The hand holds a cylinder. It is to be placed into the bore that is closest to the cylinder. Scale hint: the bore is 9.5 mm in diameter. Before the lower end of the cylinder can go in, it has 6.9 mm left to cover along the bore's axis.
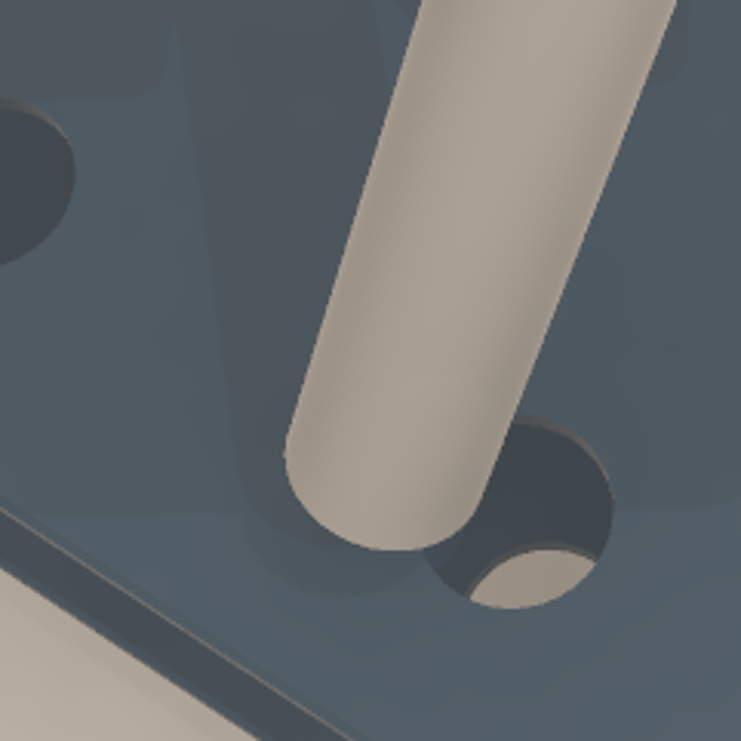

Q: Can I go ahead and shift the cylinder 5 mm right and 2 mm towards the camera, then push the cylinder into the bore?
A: No. Tilt the cylinder's rear end 22° left and 11° towards the camera, pivoting on its tip. Then make that move, and guide it straight in.
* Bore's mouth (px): [513, 509]
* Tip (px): [385, 463]
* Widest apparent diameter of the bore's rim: 200 px
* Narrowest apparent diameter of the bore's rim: 192 px
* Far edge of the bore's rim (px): [484, 419]
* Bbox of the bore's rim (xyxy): [414, 414, 612, 607]
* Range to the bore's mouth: 14.9 cm
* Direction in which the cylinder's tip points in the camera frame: [-0.24, 0.69, 0.68]
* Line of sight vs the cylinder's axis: 36°
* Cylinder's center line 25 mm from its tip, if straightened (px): [309, 259]
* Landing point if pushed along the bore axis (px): [402, 508]
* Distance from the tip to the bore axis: 5 mm
